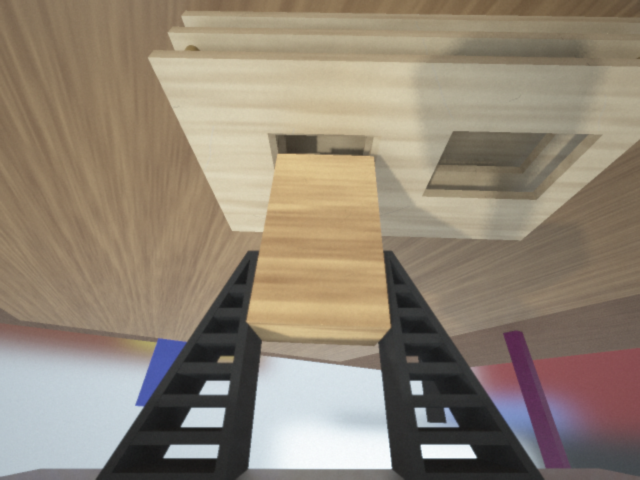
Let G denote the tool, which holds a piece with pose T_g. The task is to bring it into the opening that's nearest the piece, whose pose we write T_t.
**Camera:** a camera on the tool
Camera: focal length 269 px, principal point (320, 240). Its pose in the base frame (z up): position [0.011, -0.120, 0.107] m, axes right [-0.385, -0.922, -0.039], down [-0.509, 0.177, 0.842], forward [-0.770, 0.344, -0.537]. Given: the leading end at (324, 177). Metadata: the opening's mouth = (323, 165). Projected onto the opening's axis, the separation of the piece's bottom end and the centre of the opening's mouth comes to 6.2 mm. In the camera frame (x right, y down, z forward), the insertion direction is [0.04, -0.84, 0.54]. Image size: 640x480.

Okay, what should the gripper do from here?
It's lined up and straight, so slide it straight in.

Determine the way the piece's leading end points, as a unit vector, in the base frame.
[0.00, 0.00, -1.00]

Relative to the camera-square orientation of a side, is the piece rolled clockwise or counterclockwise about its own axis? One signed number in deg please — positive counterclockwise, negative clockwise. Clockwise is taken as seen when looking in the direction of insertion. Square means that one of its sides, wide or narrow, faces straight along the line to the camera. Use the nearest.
+1

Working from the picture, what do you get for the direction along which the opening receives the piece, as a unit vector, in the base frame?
[0.00, 0.00, -1.00]

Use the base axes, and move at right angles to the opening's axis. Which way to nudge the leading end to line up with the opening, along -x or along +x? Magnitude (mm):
+x, 0.2 mm

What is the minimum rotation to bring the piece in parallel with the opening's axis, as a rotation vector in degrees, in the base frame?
[0, 0, 0]

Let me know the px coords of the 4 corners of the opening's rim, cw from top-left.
(274, 138), (374, 140), (364, 187), (282, 185)

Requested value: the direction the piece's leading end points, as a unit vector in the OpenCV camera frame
[0.04, -0.84, 0.54]

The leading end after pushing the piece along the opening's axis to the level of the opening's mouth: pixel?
(325, 165)
